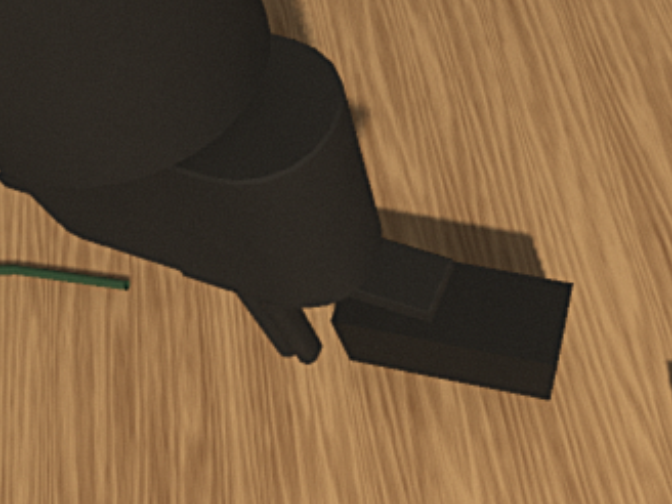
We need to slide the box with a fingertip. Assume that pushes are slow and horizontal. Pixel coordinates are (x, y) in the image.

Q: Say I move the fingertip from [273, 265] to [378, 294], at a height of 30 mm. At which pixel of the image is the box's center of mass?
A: [455, 324]

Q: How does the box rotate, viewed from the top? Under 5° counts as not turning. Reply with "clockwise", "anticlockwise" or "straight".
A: straight
